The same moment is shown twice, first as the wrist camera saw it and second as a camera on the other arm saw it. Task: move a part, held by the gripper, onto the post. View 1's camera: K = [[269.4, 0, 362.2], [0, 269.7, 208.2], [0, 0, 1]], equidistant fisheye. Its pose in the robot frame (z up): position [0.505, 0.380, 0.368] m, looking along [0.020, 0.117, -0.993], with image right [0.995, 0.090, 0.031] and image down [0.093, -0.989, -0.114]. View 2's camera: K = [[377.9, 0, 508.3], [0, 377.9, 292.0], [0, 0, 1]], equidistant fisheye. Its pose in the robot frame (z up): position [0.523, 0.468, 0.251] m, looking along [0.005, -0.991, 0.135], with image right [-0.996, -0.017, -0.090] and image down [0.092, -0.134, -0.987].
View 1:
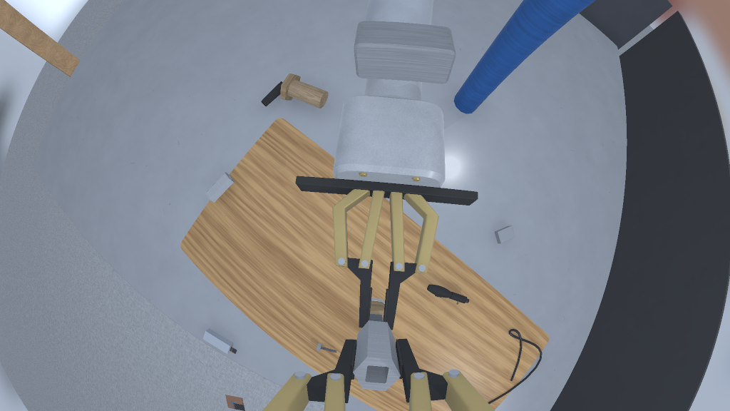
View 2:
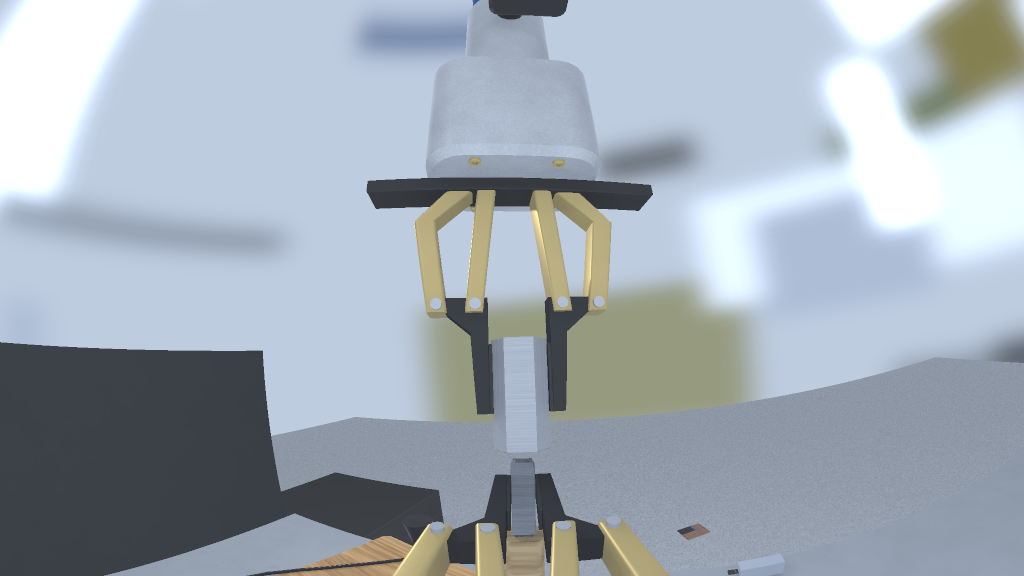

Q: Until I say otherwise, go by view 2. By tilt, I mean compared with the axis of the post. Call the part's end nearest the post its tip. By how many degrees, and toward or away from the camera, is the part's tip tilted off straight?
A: 6 degrees, toward the camera.

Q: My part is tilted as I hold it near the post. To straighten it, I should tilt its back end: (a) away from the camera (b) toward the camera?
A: b

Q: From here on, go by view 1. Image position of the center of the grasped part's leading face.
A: (376, 335)

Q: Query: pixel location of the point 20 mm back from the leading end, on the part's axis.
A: (376, 350)

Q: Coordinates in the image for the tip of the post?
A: (375, 334)

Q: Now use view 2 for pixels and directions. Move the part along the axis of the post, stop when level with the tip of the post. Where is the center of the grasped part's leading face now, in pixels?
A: (522, 461)

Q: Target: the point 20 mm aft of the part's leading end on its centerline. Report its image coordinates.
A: (520, 398)

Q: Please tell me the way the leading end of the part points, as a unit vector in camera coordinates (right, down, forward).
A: [0.03, 0.97, -0.24]

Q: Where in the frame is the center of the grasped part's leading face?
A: (522, 448)

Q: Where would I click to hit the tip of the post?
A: (522, 460)

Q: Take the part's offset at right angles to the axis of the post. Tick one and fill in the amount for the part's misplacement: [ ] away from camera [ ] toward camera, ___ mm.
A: Toward camera, 1.5 mm

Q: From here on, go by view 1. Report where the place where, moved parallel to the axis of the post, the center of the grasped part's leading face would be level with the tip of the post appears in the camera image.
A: (375, 332)

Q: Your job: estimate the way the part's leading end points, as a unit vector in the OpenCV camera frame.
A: [0.04, 0.01, 1.00]

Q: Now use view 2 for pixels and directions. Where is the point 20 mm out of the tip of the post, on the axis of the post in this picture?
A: (521, 412)

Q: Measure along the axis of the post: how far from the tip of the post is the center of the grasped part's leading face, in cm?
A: 0.54 cm

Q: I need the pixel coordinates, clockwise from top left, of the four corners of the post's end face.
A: (512, 457), (531, 457), (532, 463), (512, 463)

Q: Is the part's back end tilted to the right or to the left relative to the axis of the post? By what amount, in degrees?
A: 1 degree left

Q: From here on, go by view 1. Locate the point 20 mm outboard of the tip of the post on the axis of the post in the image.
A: (376, 346)

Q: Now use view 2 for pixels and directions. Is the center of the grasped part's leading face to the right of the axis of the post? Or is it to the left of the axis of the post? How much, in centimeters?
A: 0.00 cm

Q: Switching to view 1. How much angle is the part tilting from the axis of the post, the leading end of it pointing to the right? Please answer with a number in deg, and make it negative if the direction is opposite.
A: 0
